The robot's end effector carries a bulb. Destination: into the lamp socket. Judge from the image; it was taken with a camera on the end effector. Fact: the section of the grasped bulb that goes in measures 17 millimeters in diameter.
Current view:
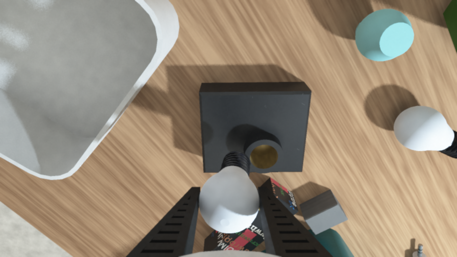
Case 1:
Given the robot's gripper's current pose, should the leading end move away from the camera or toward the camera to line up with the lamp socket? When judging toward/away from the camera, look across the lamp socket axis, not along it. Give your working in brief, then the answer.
Leading end at (236, 162), lamp socket at (264, 157)
Gap along the axis ≈ 8.2 mm
Pushed straight in, it lands at (236, 155)
Its miss has a component of 5.0 px toward the camera
Scale that way ≈ 1.37 px/mm
Offset = 5.0 / 1.37 = 3.6 mm
Final answer: Away
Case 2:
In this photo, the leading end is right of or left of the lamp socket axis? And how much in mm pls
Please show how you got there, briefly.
Leading end at (236, 162), lamp socket at (264, 157)
Gap along the axis ≈ 8.2 mm
Pushed straight in, it lands at (236, 155)
Its miss has a component of 27.2 px left
Scale that way ≈ 1.6 px/mm
Offset = 27.2 / 1.6 = 17.0 mm
Final answer: Left, 17.0 mm
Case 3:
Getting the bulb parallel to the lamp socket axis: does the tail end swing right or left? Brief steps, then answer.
Leading end at (236, 162)
50 mm back along its center line: (225, 221)
If it were straight, that would be at (239, 222)
The difference has a component of 14.2 px left
At about 2.22 px/mm, that's 14.2 / 2.22 = 6.4 mm
Its tail end leans asin(6.4 / 50) = 7° that way, so its leading end points right
Final answer: Right
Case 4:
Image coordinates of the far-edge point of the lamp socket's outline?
(265, 168)
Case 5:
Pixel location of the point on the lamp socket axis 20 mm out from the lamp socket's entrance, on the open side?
(267, 175)
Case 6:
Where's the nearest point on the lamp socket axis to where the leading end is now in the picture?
(265, 164)
